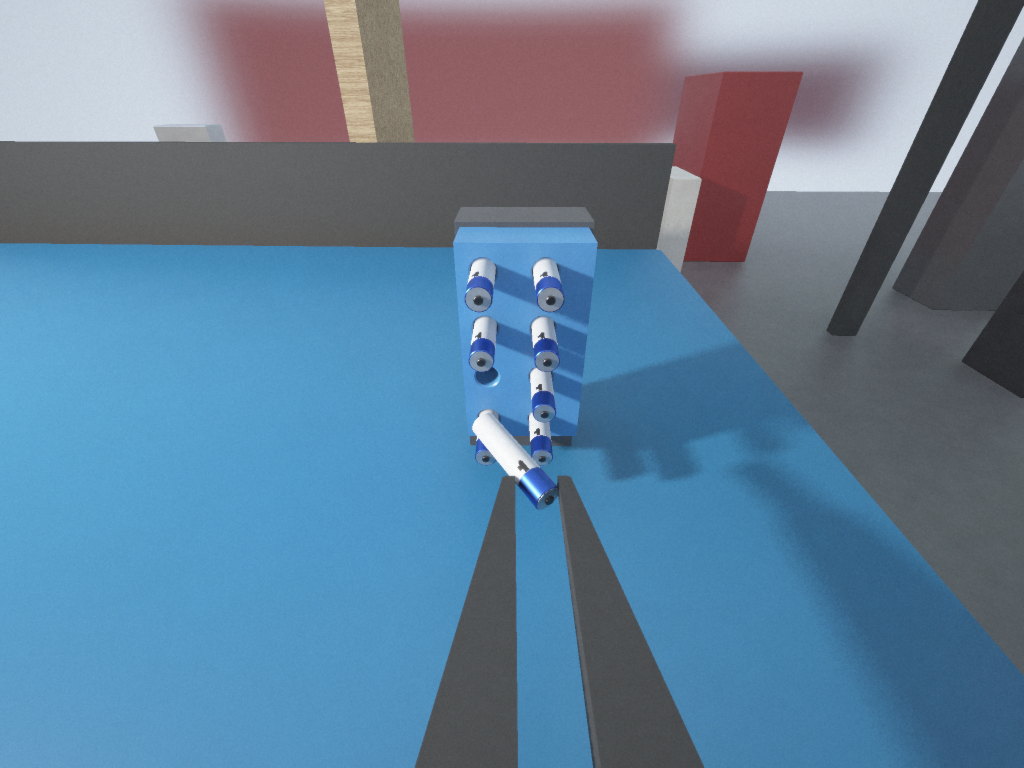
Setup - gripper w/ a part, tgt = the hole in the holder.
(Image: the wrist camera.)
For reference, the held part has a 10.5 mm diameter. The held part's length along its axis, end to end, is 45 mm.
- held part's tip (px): x=483, y=423
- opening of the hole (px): x=487, y=376
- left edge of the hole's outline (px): x=475, y=375
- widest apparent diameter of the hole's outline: 23 px
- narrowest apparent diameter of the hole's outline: 19 px
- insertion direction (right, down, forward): [0.00, -0.56, 0.83]
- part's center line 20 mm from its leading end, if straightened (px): x=479, y=457
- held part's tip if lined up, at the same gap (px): x=482, y=432
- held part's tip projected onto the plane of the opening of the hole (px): x=488, y=368
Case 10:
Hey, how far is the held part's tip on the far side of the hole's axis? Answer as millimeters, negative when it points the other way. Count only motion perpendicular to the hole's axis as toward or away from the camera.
-5
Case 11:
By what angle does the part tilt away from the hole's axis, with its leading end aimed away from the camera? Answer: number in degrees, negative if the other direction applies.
-2
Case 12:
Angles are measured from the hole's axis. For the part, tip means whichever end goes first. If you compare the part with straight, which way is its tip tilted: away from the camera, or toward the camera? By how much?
Toward the camera, 2 degrees
